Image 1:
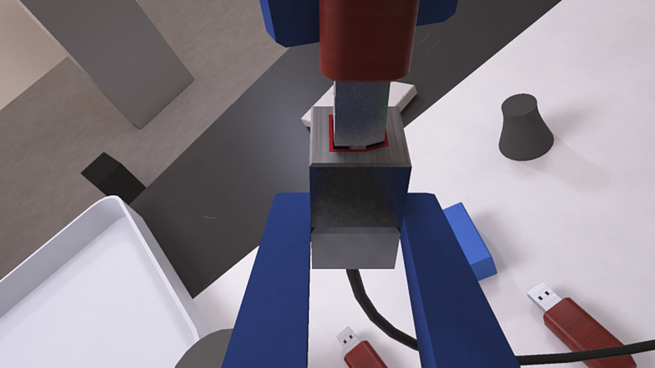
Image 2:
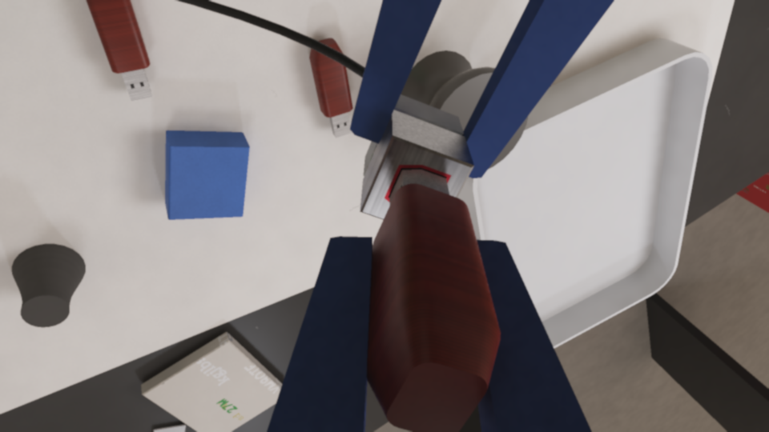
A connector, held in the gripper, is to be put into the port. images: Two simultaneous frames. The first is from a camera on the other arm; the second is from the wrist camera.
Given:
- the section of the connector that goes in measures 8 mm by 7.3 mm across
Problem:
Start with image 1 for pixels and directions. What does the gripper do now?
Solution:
It's lined up and straight, so slide it straight in.
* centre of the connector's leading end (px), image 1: (358, 130)
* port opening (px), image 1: (357, 132)
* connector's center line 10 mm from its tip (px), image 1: (361, 70)
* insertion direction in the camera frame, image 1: [0.00, 0.73, 0.68]
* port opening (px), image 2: (415, 190)
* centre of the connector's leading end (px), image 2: (416, 190)
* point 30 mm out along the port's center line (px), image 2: (426, 304)
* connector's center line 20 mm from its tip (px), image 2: (422, 259)
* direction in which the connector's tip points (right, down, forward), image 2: [0.02, -0.50, 0.86]
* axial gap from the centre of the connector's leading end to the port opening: 0.4 mm
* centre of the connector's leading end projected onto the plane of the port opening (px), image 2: (416, 189)
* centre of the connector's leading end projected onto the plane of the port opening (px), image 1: (357, 133)
